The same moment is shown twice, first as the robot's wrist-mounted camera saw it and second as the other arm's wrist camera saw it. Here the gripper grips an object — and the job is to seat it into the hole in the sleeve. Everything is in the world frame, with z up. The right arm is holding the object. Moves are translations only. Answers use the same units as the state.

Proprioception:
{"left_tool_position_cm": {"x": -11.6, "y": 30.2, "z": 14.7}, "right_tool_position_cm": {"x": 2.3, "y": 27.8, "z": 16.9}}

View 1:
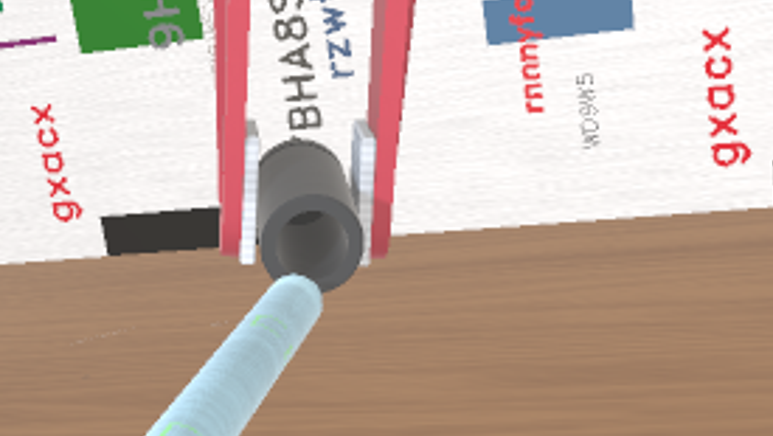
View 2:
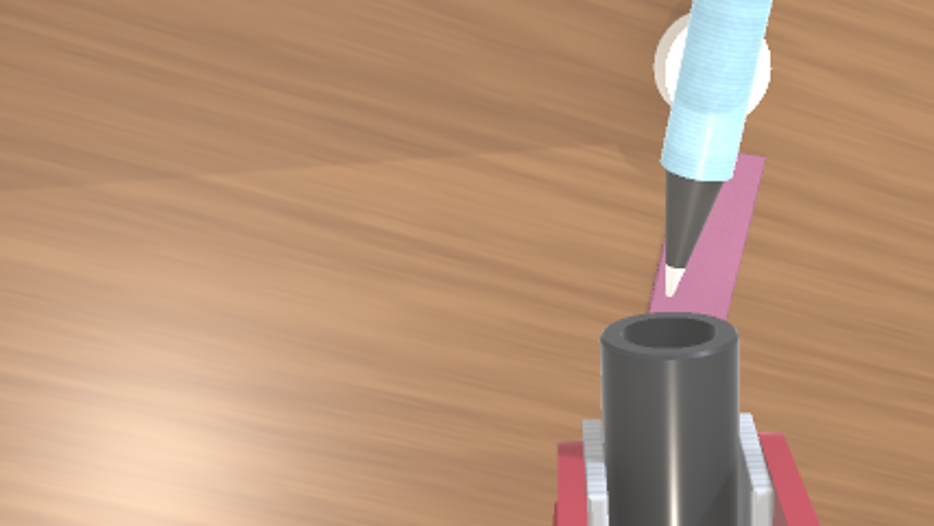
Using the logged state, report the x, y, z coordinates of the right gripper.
{"x": 2.3, "y": 27.8, "z": 16.9}
